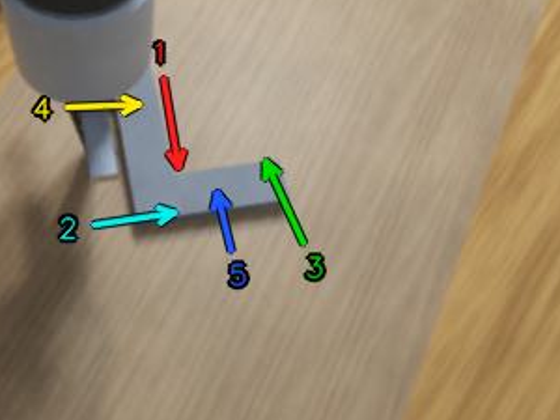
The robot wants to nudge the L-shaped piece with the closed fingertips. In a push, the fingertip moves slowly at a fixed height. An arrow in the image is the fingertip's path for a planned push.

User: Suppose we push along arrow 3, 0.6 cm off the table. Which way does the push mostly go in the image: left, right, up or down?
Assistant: up

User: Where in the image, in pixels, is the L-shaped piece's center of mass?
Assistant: (175, 159)

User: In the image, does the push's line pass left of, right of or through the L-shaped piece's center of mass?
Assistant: Right of it

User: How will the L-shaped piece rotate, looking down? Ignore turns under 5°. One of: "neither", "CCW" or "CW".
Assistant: CCW
